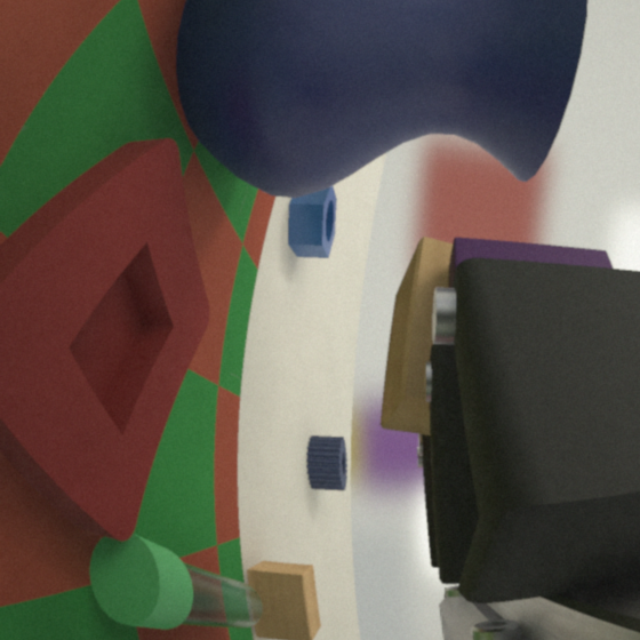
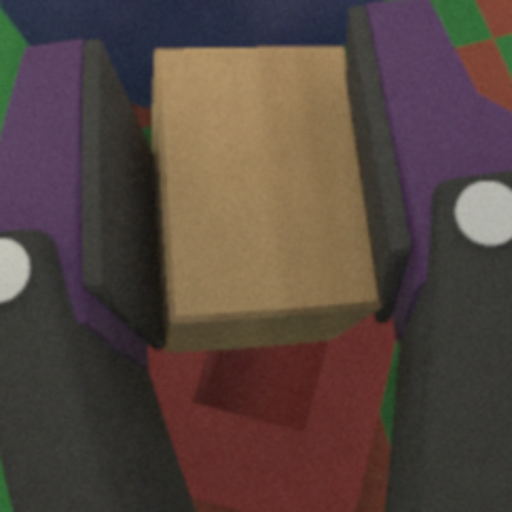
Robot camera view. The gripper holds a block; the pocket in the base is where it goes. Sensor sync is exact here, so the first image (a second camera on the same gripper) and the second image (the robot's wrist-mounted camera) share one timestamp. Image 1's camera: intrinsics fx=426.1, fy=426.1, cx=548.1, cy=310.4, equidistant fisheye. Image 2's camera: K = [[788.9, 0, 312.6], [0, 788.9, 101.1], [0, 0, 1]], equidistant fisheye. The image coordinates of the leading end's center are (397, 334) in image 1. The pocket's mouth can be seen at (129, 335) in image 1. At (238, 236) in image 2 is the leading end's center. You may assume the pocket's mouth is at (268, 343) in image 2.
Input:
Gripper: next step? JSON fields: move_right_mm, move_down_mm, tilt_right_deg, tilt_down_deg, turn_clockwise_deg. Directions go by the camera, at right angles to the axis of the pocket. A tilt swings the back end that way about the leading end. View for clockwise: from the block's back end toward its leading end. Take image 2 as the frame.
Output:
{"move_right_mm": -0.2, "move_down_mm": 2.8, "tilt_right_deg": -13, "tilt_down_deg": -3, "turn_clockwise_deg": 21}
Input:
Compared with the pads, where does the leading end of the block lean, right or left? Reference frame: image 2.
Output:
left
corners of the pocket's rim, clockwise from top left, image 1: (147, 241), (173, 326), (122, 435), (68, 347)
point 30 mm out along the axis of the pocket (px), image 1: (285, 345)
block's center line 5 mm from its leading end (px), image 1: (428, 340)
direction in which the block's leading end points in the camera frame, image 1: [-0.87, -0.21, -0.45]
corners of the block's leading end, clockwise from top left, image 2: (156, 138), (300, 134), (325, 336), (169, 348)
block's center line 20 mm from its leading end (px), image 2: (263, 174)
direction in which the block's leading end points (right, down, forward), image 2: [-0.20, 0.42, 0.88]
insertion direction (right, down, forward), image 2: [0.02, 0.48, 0.88]
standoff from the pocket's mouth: 47.2 mm
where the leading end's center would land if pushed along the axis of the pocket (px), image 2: (269, 326)
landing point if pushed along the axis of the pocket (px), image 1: (135, 321)
